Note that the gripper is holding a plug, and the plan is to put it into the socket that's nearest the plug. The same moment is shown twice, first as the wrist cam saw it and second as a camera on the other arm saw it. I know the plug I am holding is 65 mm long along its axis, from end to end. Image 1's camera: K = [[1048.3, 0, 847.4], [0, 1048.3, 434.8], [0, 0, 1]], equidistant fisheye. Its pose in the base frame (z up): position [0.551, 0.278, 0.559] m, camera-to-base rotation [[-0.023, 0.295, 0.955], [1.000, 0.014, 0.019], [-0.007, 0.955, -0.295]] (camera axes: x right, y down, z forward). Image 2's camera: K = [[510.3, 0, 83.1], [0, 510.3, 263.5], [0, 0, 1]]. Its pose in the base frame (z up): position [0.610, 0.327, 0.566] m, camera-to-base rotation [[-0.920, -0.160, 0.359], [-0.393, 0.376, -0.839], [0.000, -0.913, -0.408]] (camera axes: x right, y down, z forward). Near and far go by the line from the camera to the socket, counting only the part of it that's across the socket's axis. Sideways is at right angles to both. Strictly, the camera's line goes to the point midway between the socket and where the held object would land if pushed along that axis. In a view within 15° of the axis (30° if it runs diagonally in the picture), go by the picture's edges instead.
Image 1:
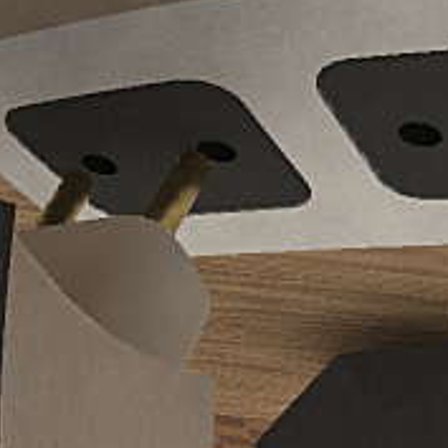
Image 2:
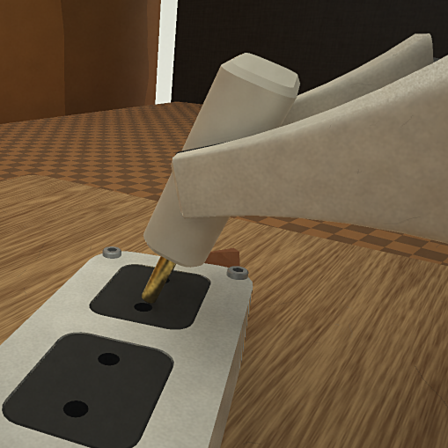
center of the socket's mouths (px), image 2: (152, 292)
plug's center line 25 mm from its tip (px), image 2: (192, 213)
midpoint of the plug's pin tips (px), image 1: (136, 171)
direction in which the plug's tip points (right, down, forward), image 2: [-0.31, 0.79, 0.53]
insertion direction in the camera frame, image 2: [0.00, 0.91, 0.41]
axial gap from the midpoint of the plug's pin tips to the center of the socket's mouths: 2 mm
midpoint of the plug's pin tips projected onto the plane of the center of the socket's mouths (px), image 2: (156, 290)
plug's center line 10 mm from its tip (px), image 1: (101, 226)

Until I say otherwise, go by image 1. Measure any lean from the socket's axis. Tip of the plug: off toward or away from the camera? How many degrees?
Away, 17°

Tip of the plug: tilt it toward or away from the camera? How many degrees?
Toward, 17°
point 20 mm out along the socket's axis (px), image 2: (156, 229)
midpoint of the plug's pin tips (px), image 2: (156, 284)
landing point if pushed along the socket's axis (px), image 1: (141, 157)
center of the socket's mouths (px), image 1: (155, 158)
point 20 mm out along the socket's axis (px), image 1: (113, 309)

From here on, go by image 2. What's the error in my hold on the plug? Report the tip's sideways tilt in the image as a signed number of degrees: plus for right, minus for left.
-20°
